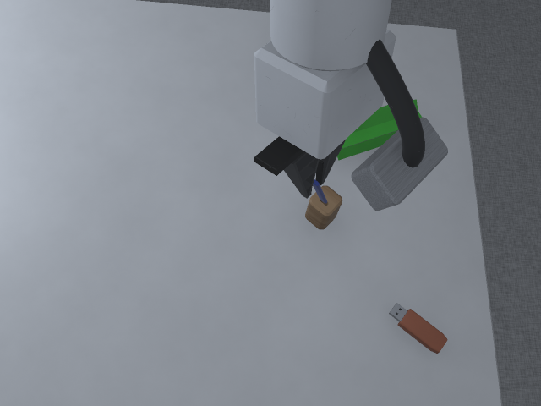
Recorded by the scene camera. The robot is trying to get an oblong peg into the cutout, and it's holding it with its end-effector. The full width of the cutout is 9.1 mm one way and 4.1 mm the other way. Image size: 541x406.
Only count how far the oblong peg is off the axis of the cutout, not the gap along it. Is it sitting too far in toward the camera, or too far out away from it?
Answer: Too far in toward the camera
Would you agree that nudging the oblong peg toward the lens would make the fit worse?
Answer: Yes
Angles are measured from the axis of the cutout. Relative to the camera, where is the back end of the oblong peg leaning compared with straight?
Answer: Toward the camera
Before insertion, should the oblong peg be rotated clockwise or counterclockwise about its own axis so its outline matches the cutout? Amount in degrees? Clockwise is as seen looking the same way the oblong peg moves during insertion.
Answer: Can't tell exactly from this view: probably between 23° clockwise and 7° counterclockwise. I'd look again from closer, or from another side.
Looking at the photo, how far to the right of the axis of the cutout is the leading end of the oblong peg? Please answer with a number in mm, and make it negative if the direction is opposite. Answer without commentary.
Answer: -1
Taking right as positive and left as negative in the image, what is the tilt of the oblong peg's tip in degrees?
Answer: 9°
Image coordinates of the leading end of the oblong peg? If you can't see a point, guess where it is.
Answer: [323, 200]
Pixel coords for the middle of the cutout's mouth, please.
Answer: [324, 201]
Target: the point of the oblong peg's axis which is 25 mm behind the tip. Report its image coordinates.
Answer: [320, 194]
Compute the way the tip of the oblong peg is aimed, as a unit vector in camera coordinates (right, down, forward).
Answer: [0.19, 0.19, 0.96]
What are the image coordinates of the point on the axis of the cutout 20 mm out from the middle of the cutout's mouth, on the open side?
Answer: [327, 192]
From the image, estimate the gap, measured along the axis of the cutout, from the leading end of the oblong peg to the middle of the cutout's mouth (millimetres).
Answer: 7
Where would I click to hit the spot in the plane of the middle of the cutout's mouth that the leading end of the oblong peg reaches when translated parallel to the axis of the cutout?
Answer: [322, 203]
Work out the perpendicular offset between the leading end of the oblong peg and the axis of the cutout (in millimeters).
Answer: 3
